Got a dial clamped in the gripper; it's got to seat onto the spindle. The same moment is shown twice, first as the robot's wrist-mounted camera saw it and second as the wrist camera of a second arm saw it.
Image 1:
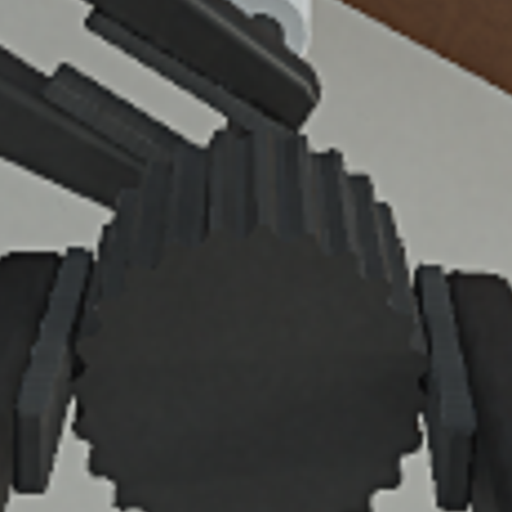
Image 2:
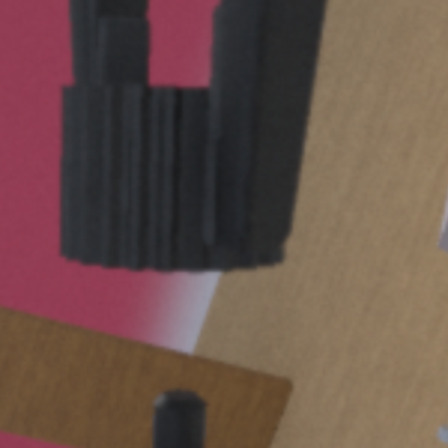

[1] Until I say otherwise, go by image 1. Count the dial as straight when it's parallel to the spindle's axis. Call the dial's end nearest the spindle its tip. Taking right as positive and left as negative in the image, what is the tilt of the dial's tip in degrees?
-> -2°
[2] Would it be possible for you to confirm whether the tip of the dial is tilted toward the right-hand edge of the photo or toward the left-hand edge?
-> It is tilted toward the left-hand edge.
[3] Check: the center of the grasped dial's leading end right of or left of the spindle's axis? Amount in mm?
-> 0.5 mm right
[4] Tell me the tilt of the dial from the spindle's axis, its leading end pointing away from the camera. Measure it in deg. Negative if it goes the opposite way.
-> 0
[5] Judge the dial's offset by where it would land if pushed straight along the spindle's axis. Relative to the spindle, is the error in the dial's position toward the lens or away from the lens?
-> Toward the lens
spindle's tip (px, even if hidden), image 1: (249, 209)
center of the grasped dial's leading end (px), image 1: (250, 273)
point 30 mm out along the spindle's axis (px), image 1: (238, 368)
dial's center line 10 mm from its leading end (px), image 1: (251, 330)
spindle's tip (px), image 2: (180, 394)
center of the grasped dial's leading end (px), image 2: (172, 255)
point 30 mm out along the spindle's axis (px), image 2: (191, 148)
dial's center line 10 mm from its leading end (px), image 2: (174, 172)
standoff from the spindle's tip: 17.1 mm
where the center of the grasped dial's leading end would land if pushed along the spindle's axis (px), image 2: (166, 394)
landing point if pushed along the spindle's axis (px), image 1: (255, 193)
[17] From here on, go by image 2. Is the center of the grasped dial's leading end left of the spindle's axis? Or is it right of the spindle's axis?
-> left
